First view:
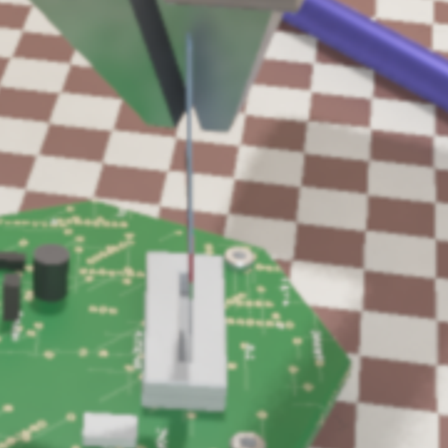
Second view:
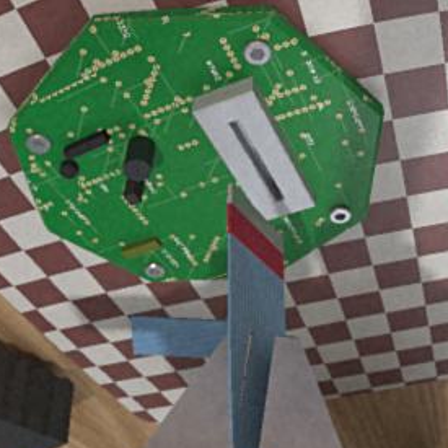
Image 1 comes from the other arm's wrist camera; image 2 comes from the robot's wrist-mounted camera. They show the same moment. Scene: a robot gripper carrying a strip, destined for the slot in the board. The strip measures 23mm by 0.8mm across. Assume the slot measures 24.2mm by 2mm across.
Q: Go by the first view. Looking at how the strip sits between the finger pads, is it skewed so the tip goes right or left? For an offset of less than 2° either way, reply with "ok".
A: Left
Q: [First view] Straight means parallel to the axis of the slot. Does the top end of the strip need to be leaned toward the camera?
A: No
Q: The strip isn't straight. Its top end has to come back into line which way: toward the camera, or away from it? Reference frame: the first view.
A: away
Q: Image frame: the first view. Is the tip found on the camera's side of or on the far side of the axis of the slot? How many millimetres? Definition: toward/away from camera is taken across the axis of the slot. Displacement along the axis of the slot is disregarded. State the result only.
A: Camera's side, 0.3 mm
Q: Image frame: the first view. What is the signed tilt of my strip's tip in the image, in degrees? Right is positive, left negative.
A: 4°
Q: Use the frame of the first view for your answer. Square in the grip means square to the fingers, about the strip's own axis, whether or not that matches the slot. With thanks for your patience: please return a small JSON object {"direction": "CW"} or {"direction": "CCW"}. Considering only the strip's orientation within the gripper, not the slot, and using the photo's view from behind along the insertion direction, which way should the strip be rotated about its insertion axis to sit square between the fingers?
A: {"direction": "CW"}
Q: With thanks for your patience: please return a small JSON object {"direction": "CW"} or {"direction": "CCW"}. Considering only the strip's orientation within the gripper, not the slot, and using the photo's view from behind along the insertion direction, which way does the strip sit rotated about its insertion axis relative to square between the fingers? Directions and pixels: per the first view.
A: {"direction": "CCW"}
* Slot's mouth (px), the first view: [185, 314]
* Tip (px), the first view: [190, 245]
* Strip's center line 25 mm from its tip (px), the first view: [188, 122]
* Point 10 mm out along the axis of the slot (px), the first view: [190, 262]
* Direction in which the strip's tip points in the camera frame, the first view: [0.05, 0.67, 0.74]
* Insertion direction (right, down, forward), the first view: [-0.04, 0.80, 0.59]
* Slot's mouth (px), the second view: [258, 163]
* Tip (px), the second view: [257, 212]
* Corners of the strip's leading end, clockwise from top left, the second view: [228, 184], [232, 183], [282, 236], [278, 237]
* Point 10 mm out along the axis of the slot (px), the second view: [258, 198]
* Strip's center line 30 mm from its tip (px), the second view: [260, 363]
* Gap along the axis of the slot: 13.3 mm
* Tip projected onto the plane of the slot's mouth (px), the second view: [257, 164]
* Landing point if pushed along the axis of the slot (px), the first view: [183, 315]
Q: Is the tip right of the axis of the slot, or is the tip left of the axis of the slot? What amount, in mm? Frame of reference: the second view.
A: Left, 0.1 mm
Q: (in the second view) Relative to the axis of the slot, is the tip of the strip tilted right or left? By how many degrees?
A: 0°
